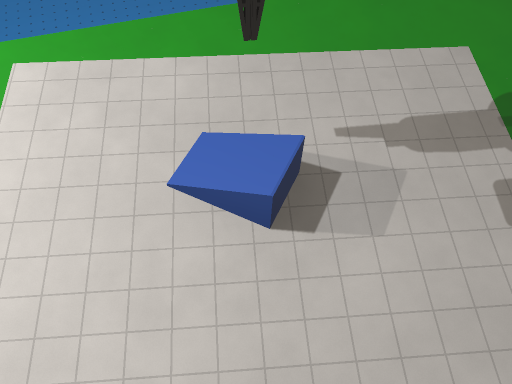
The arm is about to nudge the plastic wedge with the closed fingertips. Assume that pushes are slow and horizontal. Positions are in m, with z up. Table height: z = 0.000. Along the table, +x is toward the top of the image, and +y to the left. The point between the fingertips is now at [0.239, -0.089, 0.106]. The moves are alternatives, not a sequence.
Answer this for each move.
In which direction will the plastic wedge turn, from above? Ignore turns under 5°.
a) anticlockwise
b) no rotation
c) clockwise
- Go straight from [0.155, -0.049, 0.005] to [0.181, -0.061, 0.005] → c
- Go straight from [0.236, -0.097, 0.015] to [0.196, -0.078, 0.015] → a
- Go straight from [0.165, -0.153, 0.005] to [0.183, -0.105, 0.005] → b
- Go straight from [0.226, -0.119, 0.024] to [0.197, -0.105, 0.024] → c
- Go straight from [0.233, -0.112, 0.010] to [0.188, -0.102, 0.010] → c
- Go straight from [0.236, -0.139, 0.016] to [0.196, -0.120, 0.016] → c
